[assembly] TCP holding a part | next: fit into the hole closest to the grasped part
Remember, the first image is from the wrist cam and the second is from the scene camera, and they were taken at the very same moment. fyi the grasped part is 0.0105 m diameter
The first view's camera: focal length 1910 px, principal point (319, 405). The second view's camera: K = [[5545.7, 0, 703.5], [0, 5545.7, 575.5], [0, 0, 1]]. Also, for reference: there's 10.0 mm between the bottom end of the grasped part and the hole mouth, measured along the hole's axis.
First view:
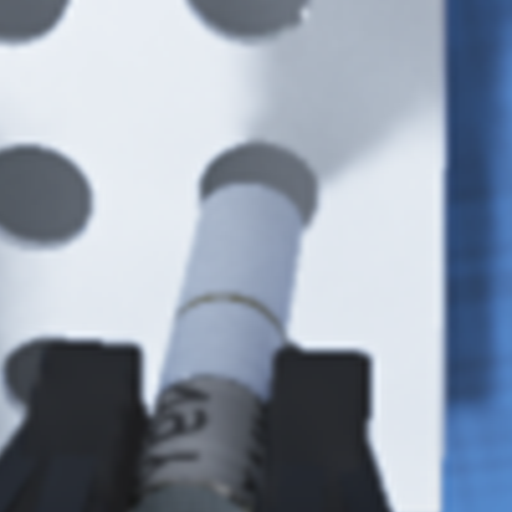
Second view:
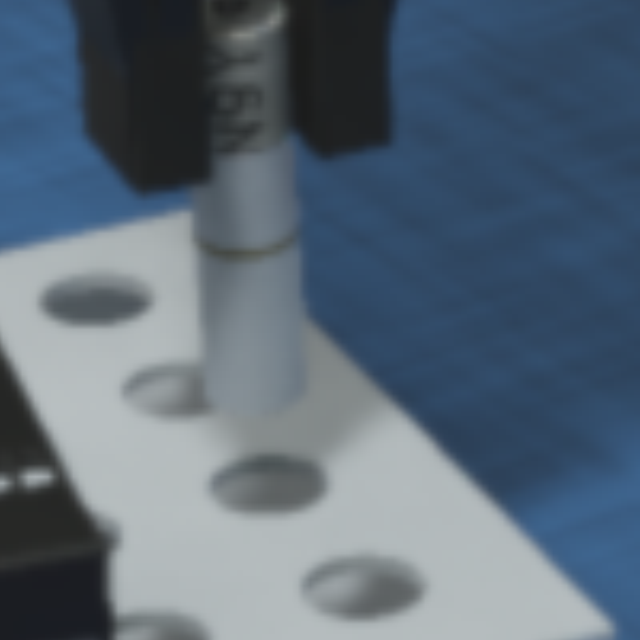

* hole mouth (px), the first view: (258, 197)
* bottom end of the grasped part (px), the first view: (250, 228)
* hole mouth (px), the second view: (269, 485)
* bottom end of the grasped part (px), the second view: (256, 391)
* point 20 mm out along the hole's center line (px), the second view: (260, 313)
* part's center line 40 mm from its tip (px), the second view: (232, 45)
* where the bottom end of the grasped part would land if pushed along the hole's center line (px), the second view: (260, 476)
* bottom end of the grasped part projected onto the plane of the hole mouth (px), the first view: (257, 178)
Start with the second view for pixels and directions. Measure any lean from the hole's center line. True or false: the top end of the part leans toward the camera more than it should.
True
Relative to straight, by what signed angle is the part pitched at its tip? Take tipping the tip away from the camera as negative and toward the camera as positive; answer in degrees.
-3°
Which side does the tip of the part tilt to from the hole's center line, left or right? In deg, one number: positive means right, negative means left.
1
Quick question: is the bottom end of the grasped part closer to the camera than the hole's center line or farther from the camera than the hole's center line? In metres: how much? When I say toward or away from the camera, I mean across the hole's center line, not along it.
farther, 0.0020 m
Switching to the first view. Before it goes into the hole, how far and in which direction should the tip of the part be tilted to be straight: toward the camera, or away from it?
3° away from the camera
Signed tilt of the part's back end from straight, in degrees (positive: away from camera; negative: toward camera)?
+3°
